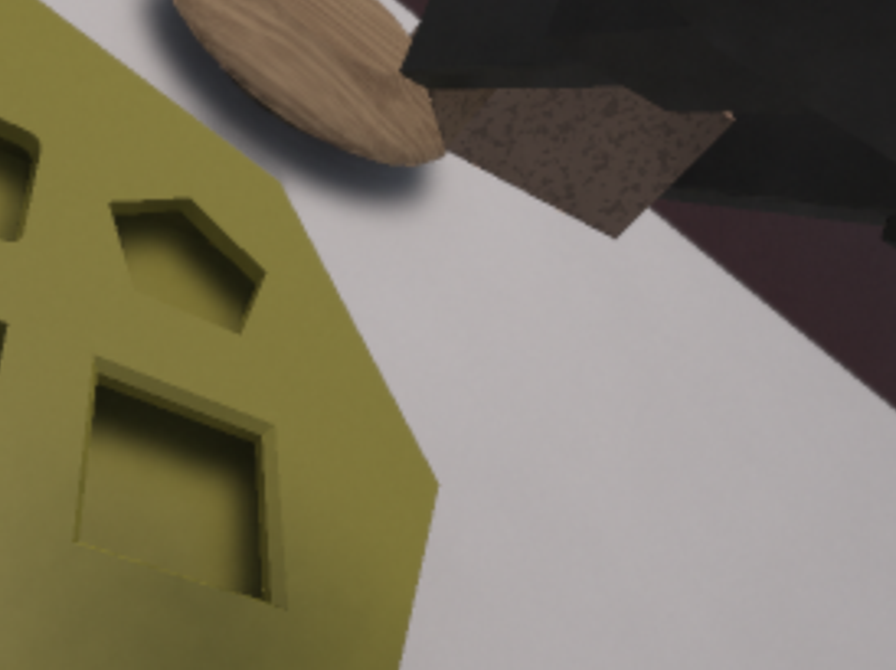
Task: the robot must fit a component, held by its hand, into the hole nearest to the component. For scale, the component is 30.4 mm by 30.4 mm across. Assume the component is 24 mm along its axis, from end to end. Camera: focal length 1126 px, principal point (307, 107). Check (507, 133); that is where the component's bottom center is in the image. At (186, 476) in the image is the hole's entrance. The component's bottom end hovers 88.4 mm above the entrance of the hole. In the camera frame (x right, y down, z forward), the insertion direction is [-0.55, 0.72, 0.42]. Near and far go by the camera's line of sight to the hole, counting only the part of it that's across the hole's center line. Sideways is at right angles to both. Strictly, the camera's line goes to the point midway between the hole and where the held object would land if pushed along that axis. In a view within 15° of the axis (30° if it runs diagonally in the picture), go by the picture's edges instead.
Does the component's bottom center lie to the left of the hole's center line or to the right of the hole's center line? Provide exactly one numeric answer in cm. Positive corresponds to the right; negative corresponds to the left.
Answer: 0.2

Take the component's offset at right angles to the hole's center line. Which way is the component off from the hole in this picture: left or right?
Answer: right

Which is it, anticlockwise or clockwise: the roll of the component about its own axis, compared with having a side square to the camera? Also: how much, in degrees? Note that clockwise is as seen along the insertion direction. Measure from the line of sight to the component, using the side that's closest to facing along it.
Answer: Anticlockwise, 33°

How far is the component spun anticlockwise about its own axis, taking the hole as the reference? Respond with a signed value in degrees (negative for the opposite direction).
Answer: 0

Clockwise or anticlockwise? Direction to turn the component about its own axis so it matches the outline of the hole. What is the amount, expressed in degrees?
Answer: 0°

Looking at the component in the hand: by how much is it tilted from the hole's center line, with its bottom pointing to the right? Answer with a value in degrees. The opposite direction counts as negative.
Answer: 0
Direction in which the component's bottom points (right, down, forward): [-0.55, 0.72, 0.42]
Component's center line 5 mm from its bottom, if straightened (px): (529, 108)
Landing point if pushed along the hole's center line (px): (198, 483)
